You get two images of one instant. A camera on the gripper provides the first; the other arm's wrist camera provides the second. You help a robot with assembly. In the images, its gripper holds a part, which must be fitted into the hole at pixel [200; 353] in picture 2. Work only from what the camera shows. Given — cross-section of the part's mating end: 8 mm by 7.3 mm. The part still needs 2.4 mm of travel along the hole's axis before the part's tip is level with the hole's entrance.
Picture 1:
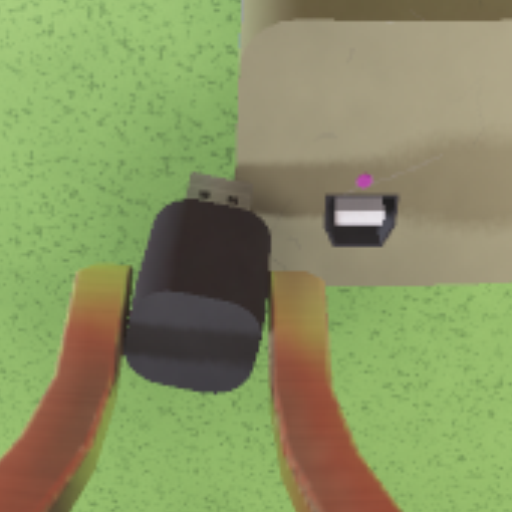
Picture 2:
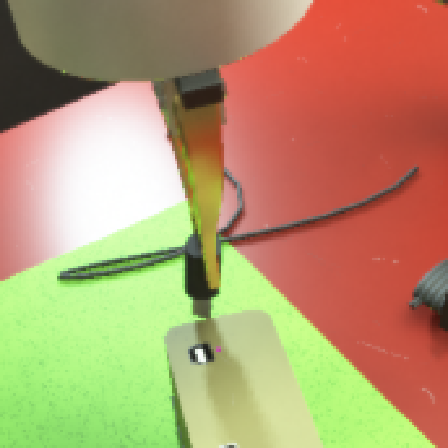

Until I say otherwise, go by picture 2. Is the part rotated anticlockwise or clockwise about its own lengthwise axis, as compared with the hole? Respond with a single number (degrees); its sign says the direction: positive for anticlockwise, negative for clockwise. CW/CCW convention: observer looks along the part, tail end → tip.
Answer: -9.3

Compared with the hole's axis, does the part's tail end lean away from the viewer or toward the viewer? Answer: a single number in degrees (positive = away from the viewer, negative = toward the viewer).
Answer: 2.9

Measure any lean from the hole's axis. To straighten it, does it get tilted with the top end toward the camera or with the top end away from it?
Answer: Top toward

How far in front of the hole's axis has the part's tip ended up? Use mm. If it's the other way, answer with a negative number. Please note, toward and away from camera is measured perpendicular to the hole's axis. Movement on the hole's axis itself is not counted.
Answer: -19

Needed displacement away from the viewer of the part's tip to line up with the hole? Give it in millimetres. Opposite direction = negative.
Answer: -19

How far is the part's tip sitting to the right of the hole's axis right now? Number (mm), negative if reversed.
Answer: 2

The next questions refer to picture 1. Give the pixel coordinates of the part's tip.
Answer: [216, 200]

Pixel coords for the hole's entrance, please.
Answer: [360, 220]

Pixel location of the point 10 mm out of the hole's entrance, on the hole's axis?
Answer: [365, 266]

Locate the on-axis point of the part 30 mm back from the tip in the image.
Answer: [193, 333]

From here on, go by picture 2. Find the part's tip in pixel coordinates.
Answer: [200, 310]

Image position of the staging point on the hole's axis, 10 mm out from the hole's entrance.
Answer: [198, 335]

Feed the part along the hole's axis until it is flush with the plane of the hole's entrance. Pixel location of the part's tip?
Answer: [201, 315]

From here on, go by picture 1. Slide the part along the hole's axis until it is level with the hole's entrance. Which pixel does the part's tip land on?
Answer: [217, 190]
